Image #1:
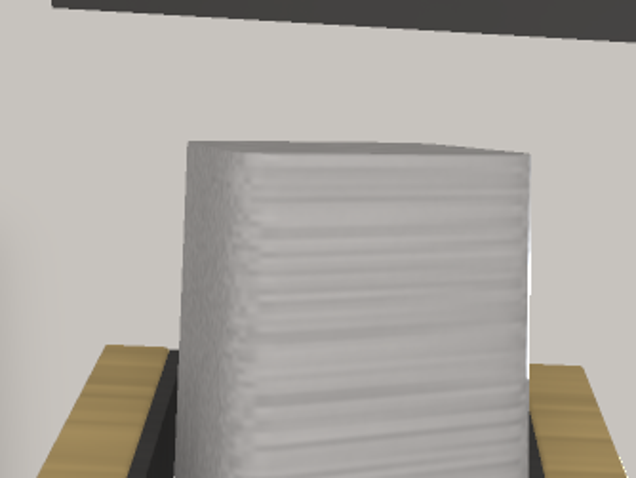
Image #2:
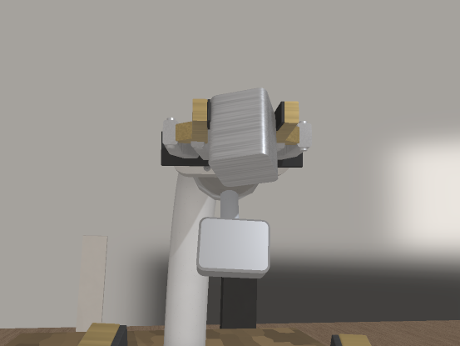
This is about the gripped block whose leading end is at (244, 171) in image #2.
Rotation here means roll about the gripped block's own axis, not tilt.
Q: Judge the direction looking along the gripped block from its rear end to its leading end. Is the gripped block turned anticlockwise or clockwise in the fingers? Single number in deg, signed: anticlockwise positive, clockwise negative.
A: -19.4
